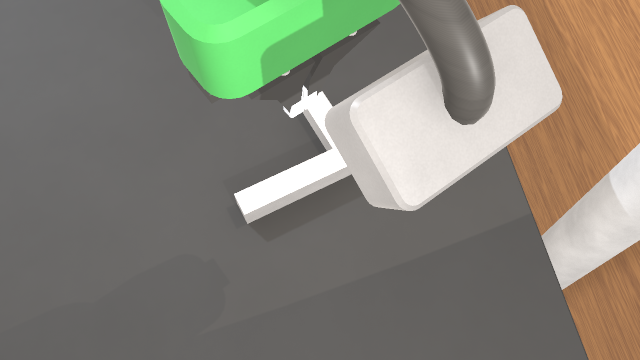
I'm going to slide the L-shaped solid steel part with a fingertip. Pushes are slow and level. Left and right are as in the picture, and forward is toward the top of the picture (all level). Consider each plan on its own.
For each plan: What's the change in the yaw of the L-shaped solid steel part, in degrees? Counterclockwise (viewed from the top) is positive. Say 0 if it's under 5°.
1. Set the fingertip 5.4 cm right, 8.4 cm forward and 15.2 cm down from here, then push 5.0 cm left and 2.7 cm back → 0
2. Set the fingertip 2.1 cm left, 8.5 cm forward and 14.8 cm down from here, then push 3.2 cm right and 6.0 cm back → 9
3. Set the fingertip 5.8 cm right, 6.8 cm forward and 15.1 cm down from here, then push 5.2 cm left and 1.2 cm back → 0
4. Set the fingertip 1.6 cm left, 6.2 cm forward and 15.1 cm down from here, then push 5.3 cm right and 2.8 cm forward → -14
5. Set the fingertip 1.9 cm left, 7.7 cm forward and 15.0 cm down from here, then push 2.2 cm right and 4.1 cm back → 10
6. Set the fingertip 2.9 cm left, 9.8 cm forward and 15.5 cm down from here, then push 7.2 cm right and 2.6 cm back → -43
